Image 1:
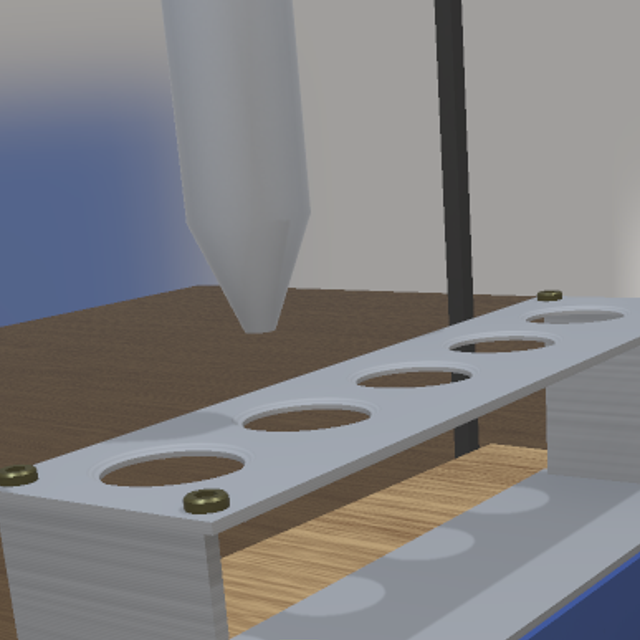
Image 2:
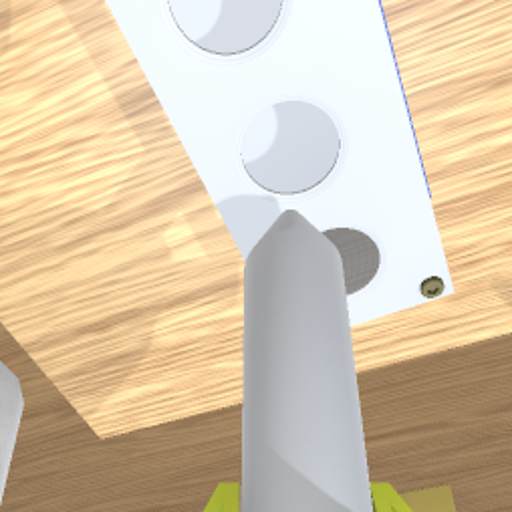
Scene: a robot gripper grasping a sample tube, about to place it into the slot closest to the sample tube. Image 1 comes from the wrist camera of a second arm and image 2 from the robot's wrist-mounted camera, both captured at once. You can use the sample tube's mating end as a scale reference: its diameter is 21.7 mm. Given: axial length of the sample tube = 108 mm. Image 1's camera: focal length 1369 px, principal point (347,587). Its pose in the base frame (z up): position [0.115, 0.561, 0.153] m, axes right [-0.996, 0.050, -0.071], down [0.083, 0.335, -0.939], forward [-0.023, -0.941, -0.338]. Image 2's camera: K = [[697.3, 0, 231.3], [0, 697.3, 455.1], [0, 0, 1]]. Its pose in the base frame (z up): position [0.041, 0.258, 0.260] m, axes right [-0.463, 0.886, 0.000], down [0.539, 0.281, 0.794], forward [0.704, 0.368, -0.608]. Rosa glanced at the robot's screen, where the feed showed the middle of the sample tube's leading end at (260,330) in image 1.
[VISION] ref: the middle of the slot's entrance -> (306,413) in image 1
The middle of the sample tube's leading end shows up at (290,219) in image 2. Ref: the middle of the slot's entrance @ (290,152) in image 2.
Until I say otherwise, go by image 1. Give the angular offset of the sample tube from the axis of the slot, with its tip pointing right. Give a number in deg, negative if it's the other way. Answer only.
0
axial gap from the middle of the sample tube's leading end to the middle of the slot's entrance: 16.3 mm
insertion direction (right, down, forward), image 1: [0.07, 0.94, 0.34]
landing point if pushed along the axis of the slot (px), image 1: (268,420)
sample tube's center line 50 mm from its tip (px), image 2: (298,370)
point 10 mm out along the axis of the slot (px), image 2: (292,174)
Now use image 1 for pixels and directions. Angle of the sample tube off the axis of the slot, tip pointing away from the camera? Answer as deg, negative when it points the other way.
-1
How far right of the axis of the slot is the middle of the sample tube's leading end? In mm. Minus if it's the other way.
-7.0
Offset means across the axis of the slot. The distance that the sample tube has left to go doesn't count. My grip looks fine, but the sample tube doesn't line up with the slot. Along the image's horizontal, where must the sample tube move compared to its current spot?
To the right of it.
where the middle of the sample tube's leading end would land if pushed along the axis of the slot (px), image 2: (286,181)
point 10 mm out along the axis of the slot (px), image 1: (301,359)
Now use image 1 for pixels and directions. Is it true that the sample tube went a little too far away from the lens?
No
